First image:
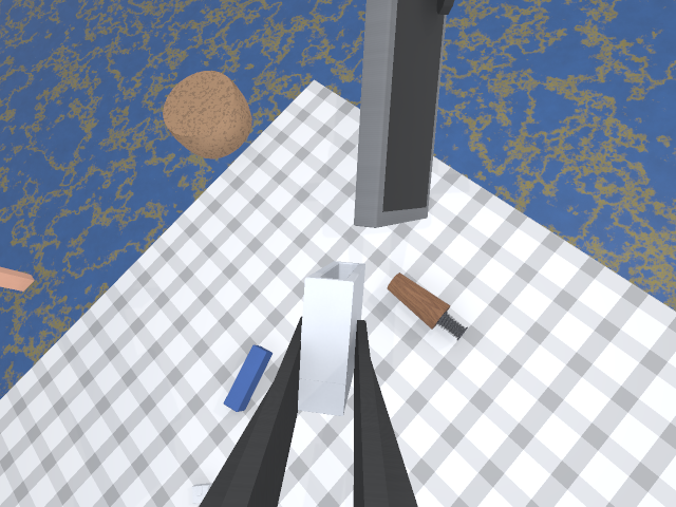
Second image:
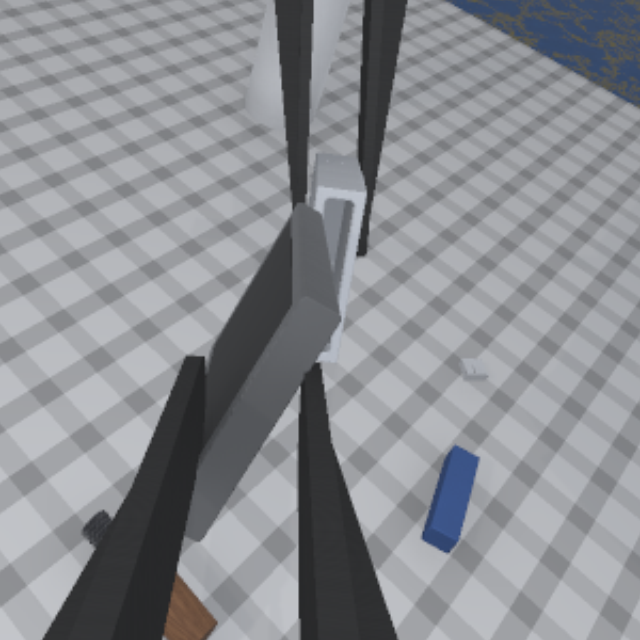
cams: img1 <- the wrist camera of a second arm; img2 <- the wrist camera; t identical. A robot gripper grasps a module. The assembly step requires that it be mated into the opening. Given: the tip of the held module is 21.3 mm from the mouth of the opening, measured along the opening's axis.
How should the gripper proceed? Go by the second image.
Tilt the module's back end 6.7° to the far side, pivoting on its leading end. Roll it 22.4° counterclockwise, as seen from its back end. Shift the module 20.0 mm right and 6.7 mm to the far side. Then slide it straight in.
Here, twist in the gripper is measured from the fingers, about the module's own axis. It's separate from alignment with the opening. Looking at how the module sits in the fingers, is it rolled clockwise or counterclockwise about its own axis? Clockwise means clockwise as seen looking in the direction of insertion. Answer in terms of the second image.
clockwise
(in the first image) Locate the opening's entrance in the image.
(341, 269)
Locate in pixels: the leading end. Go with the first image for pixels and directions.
(395, 221)
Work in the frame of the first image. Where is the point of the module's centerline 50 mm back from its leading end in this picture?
(406, 85)
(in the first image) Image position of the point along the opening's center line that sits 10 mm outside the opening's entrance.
(343, 245)
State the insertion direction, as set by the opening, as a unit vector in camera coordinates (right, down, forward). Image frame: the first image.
[-0.08, 0.99, 0.07]
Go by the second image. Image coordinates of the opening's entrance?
(327, 278)
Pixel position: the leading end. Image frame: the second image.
(265, 283)
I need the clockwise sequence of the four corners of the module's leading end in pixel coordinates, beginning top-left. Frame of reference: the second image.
(298, 200), (323, 214), (233, 363), (209, 350)
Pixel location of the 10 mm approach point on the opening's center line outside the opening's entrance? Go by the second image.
(328, 291)
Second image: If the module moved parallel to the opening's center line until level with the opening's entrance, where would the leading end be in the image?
(269, 257)
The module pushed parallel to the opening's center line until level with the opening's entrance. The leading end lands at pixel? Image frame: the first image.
(391, 275)
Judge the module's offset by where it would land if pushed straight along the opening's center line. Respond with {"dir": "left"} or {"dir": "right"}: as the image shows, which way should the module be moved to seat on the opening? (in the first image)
{"dir": "left"}
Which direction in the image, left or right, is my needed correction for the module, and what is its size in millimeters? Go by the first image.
Left, 20.3 mm
